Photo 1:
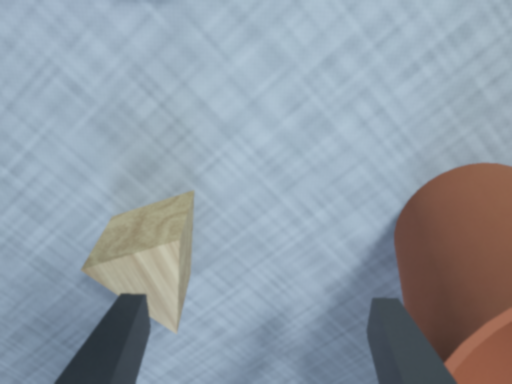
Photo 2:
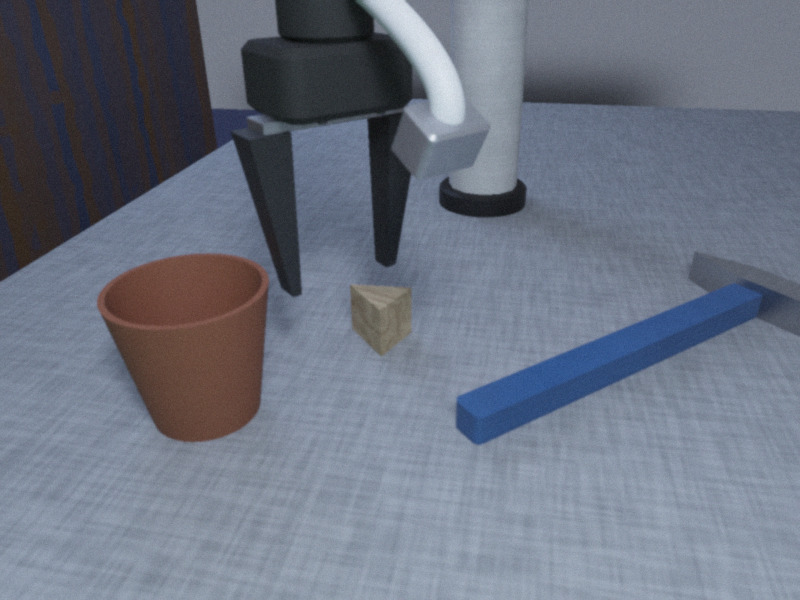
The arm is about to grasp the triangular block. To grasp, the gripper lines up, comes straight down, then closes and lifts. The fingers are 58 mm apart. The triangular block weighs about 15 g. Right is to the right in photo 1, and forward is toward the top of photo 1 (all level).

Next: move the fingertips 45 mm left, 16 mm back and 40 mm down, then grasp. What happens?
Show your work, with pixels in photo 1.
Open fingertips: (56, 263) and (215, 266)
Their height above the table: 25 mm
Way in: clear.
The fingers overlap it by 10 mm from their tips.
Width at the pads: 32 mm
Once gripped, the pads press on it head-on.
Weight: about 15 g
Center of mass: (156, 253), 4 mm horizontally from the middle of where it's gripped
The pads can hold that.
Answer: It's held firmly, and lifts cleanly.

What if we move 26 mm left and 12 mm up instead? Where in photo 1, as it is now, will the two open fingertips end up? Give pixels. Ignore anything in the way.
(29, 345) and (270, 349)
